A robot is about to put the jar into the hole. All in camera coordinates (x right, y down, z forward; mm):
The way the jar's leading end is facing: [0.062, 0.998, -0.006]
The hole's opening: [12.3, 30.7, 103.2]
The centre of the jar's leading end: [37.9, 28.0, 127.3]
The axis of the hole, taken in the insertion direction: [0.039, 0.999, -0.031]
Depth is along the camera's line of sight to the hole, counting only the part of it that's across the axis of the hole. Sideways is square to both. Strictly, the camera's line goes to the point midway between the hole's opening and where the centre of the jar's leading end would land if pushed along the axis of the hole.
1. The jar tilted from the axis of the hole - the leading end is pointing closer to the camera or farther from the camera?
Farther
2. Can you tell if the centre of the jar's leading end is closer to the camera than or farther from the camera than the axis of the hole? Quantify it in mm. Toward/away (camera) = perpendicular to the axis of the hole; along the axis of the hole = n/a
29 mm farther
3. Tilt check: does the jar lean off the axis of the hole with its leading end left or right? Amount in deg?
1° right
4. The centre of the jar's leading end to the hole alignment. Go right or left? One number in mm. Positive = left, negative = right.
20
